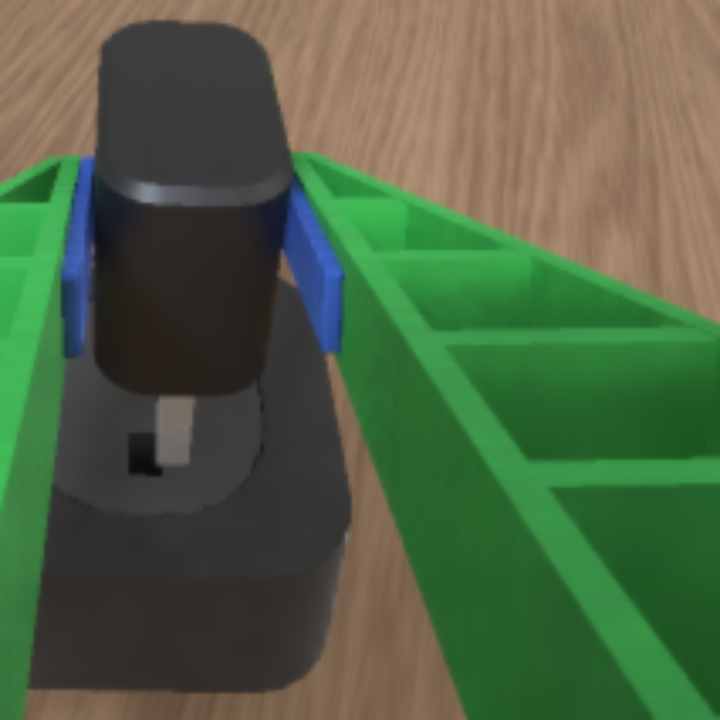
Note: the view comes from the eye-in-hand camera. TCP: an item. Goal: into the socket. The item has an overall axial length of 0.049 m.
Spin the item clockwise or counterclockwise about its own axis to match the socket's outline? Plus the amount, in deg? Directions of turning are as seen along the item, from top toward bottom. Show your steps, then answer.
Across its bottom, its midline runs from (155, 383) to (182, 383)
Matched to the socket, that would run from (155, 382) to (183, 383)
So it's rolled about 2° counterclockwise
Answer: clockwise, 2°
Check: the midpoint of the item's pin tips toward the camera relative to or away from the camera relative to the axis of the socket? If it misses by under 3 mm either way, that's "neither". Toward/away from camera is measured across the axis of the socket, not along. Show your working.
Bottom at (169, 383), socket at (146, 390)
Gap along the axis ≈ 2.3 mm
Pushed straight in, it lands at (168, 394)
Its miss has a component of 3.1 px toward the camera
Scale that way ≈ 5.45 px/mm
Offset = 3.1 / 5.45 = 0.6 mm
Answer: neither
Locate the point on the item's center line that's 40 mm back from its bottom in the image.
(185, 158)
